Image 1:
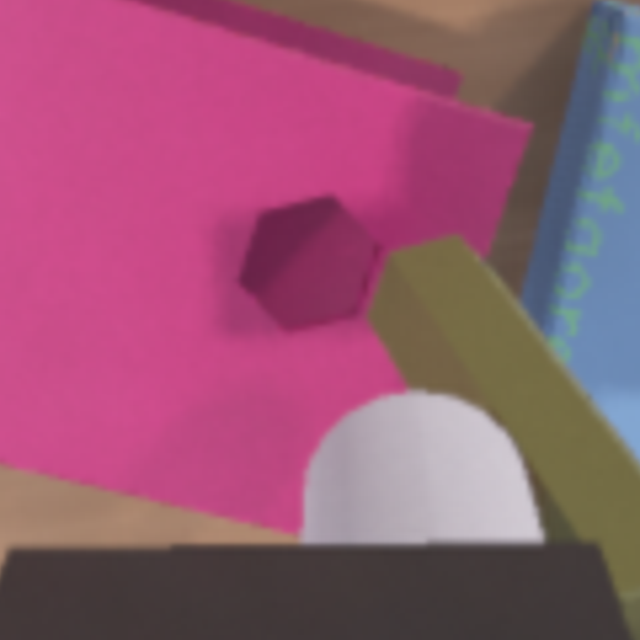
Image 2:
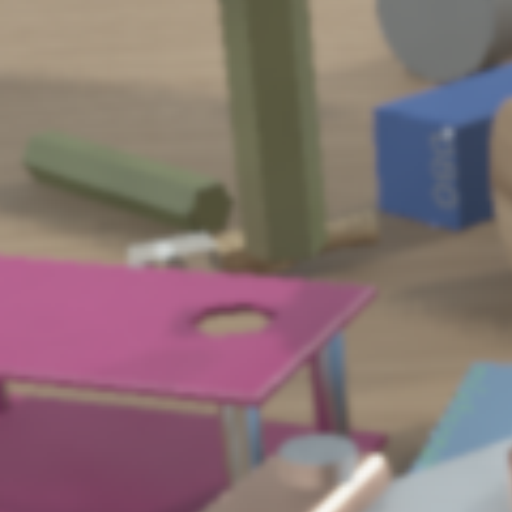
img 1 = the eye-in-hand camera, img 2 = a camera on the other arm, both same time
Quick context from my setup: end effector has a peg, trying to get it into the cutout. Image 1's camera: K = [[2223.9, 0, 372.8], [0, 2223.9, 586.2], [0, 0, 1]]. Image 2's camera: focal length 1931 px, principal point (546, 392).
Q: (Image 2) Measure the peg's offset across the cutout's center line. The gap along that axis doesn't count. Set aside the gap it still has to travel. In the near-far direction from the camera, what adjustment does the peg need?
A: Move it farther from the camera.
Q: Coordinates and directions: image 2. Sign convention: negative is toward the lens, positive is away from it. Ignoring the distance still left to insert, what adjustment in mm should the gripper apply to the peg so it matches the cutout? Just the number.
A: 1.5
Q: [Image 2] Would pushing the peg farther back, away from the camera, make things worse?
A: No
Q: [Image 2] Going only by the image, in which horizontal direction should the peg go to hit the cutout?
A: Leftward
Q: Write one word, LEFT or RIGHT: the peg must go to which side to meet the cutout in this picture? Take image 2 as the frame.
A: LEFT
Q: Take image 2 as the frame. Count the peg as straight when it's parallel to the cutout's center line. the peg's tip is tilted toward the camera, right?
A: no
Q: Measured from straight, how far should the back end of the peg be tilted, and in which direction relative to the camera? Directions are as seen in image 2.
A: 5°, away from the camera
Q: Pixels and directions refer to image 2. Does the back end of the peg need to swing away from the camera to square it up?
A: Yes
